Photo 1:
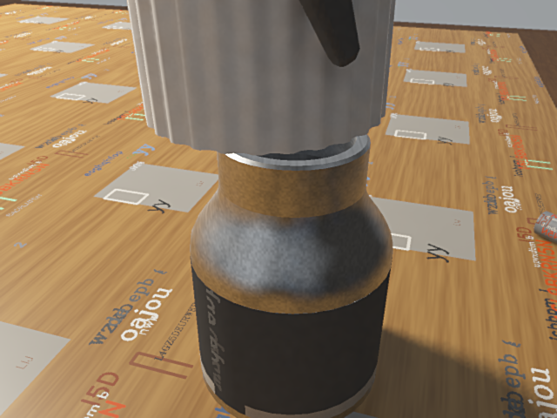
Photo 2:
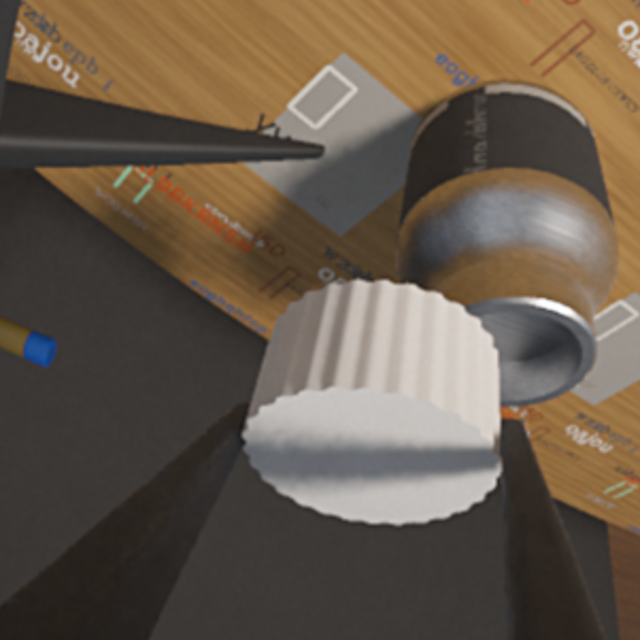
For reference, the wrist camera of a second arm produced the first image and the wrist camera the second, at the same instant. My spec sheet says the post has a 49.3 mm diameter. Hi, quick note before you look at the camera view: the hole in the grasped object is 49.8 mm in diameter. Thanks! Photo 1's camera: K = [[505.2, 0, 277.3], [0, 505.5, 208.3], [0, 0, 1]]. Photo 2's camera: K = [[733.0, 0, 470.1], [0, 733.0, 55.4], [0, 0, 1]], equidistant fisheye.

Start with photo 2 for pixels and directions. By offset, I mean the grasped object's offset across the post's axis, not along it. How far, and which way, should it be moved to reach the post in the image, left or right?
32.6 mm right
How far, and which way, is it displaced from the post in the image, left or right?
32.6 mm left
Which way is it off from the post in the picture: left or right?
Left
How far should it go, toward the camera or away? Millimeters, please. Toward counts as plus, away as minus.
-24.0 mm
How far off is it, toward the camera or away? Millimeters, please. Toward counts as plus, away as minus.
+24.0 mm
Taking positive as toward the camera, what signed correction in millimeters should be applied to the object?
-24.0 mm
